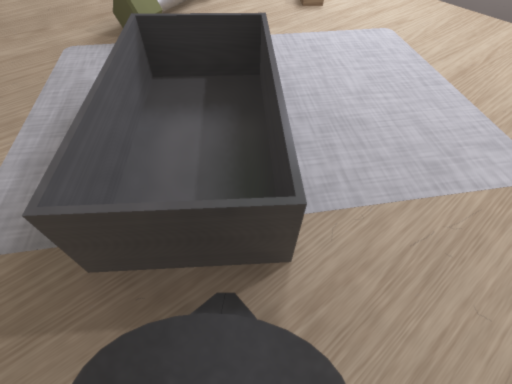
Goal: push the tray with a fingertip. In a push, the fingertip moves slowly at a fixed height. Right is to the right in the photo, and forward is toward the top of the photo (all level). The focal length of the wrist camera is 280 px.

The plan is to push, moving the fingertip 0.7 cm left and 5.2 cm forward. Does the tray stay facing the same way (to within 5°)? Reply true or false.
true

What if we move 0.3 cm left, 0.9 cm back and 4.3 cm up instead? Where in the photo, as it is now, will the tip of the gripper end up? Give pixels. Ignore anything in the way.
(206, 297)

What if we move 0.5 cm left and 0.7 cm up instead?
(214, 303)
